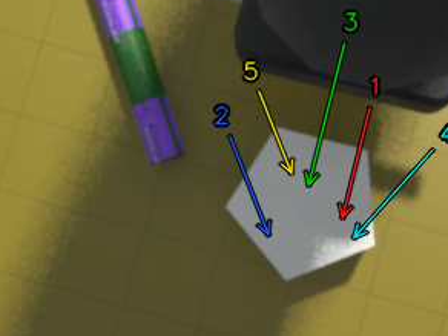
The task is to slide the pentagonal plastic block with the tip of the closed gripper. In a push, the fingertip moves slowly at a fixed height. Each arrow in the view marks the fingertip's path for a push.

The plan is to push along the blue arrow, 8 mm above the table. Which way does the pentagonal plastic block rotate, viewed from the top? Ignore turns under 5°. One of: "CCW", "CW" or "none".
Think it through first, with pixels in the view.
The push goes from (229, 135) to (268, 234).
In the view, it goes mostly down.
The center of mass is at (304, 202).
The push's line passes left of the center of mass.
Pushing down, left of the center of mass, turns it counterclockwise.
Answer: CCW
